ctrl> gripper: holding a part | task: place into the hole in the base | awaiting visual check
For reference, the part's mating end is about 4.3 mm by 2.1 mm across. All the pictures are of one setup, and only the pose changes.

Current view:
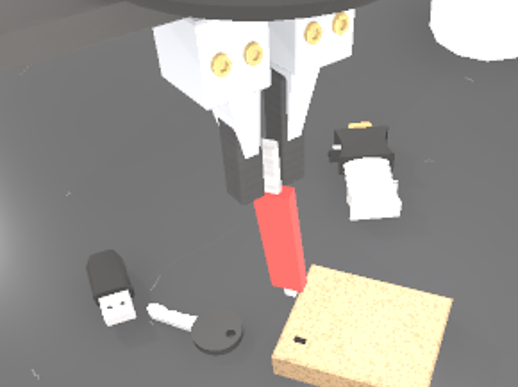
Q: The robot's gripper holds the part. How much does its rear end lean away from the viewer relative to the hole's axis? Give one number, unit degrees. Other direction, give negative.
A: 0
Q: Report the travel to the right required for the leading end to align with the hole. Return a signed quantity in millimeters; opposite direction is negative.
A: 2
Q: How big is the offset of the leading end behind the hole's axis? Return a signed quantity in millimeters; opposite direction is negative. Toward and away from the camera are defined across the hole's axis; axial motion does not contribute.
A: 7

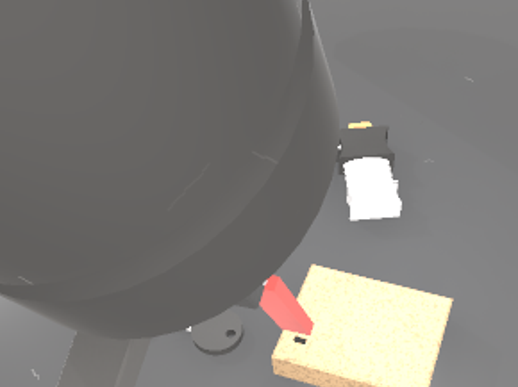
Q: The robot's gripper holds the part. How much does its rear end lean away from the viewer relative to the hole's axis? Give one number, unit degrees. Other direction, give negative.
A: -15
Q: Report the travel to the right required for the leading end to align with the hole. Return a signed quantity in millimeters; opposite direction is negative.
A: -1
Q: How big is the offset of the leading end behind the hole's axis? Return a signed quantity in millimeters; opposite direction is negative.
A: 1

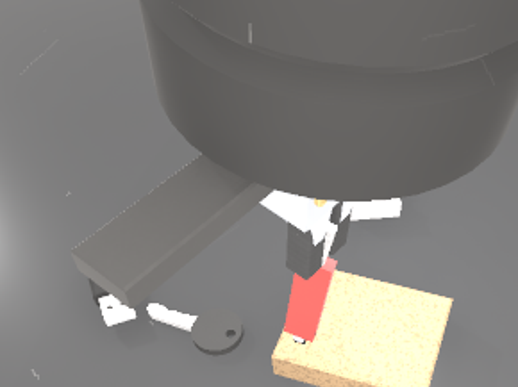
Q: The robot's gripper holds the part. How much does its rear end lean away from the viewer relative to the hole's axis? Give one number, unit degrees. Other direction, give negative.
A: -4
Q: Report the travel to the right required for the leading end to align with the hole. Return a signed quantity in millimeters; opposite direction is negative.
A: 1
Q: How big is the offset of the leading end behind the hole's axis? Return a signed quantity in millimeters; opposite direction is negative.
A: -1

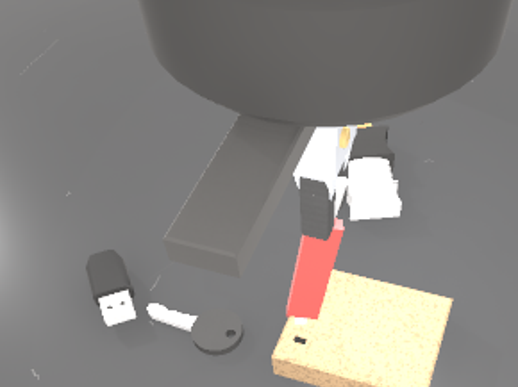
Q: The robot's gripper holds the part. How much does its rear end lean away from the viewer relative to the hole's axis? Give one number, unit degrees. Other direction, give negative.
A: 4
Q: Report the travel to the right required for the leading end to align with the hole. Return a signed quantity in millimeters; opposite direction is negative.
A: 0
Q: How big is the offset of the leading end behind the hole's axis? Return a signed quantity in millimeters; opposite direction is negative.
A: 2
